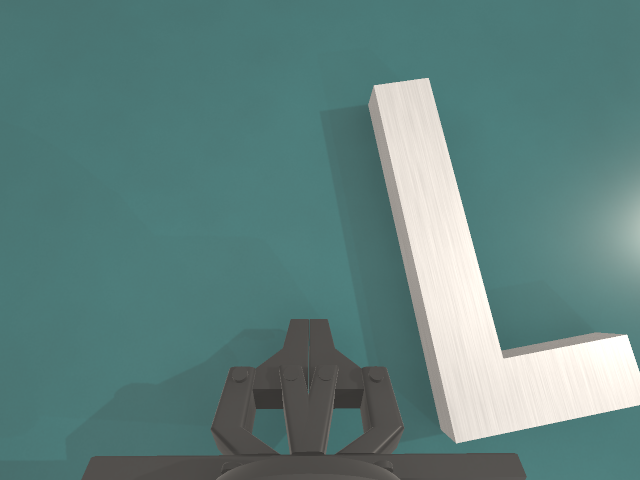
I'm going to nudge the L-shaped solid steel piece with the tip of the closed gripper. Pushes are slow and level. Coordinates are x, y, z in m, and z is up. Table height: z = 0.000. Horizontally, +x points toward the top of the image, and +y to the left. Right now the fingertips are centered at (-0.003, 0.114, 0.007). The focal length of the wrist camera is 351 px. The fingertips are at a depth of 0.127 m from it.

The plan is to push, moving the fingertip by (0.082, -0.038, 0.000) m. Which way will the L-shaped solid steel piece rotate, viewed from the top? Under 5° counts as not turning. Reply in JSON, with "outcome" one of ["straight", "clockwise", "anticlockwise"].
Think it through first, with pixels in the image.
The push goes from (309, 329) to (402, 124).
In the image, it goes mostly up.
The center of mass is at (465, 277).
The push's line passes left of the center of mass.
Pushing up, left of the center of mass, turns it clockwise.
Answer: {"outcome": "clockwise"}

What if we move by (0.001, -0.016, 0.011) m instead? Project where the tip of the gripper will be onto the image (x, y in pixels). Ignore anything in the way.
(358, 328)

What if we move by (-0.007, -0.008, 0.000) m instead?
(330, 348)
